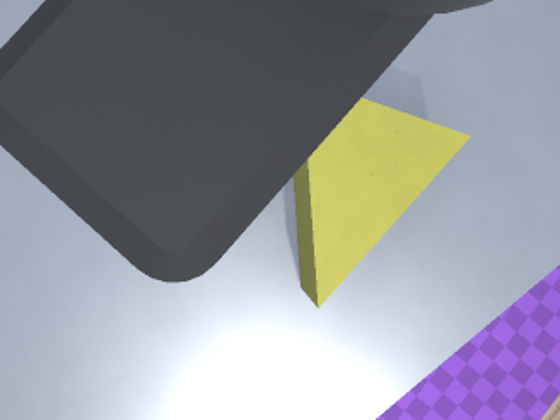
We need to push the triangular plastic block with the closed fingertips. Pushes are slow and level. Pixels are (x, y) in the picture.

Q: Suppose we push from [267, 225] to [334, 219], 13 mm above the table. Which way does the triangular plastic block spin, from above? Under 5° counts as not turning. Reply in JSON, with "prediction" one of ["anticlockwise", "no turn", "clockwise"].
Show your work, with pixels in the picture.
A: In the picture, it goes mostly right.
The center of mass is at [350, 172].
The push's line passes below the center of mass.
Pushing right, below the center of mass, turns it counterclockwise.
Answer: {"prediction": "anticlockwise"}
